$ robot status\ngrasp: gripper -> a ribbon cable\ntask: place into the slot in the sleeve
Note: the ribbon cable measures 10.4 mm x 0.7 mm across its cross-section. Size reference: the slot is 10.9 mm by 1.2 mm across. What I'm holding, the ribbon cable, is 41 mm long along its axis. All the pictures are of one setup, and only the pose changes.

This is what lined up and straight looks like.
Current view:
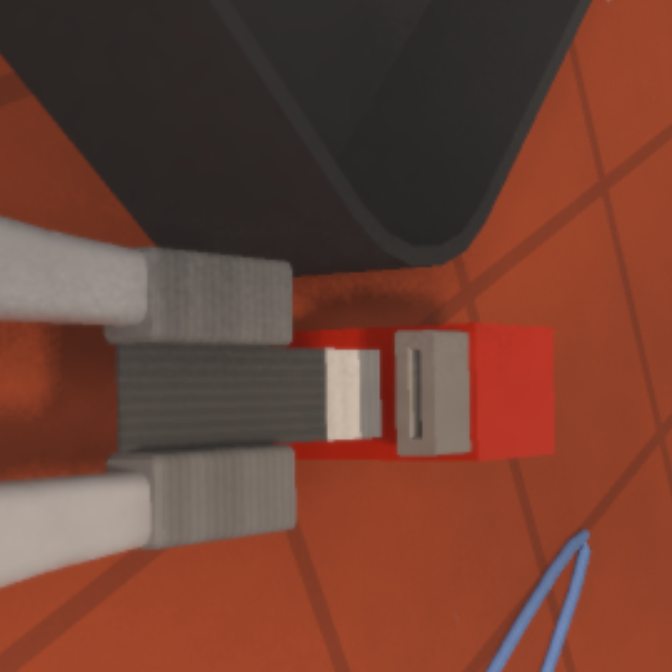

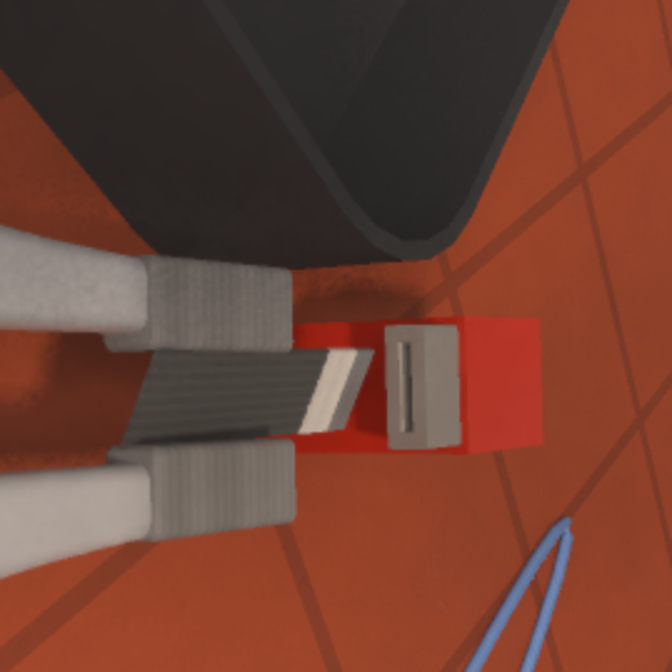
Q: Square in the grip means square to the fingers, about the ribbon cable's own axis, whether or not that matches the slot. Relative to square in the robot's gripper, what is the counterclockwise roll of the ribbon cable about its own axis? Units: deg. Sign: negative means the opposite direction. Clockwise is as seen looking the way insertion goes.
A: -26
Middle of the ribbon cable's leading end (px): (356, 389)

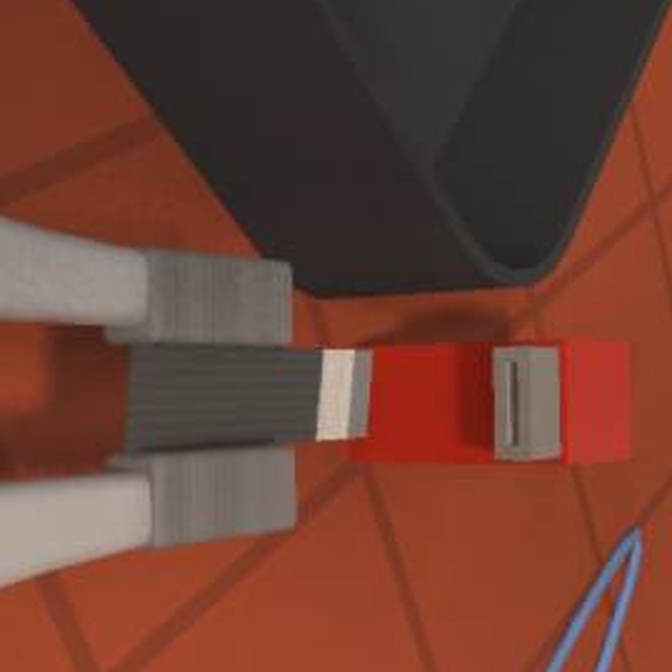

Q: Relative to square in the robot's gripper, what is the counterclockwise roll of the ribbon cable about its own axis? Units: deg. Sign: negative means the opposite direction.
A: -7

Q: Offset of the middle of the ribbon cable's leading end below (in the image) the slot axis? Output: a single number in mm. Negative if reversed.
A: -1.7
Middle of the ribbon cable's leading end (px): (366, 393)

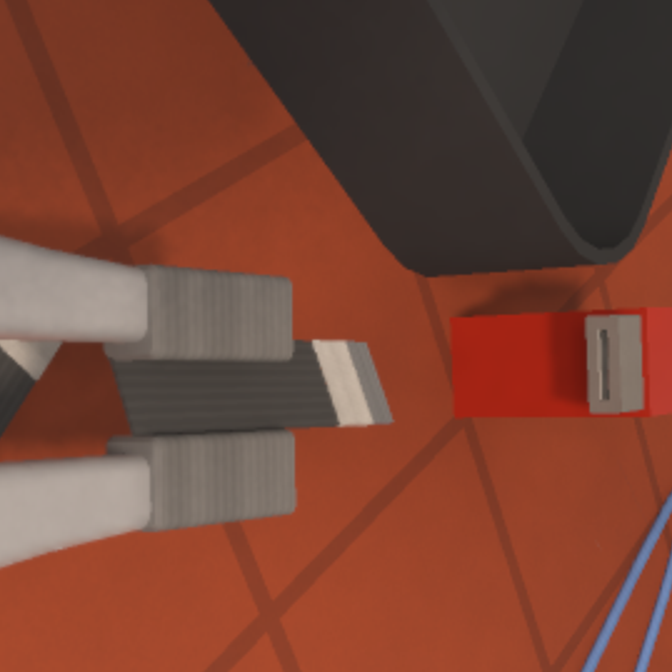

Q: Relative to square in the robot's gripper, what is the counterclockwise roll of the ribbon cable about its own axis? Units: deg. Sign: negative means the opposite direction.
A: 22

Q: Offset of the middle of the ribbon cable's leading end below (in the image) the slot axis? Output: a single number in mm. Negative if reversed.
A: 0.2
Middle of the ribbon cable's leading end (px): (377, 382)

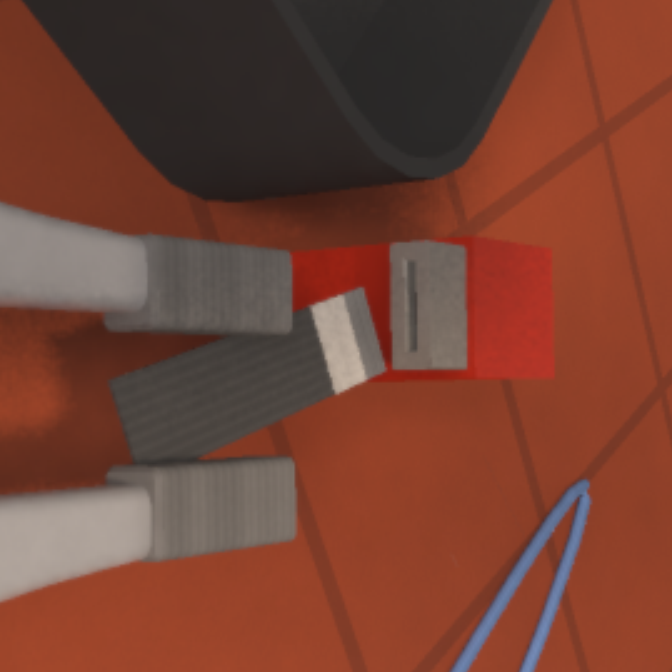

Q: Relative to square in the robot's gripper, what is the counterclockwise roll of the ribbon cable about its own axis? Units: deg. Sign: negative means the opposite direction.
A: 6

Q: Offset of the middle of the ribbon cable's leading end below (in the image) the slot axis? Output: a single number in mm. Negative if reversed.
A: 3.2
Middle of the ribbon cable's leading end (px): (372, 329)
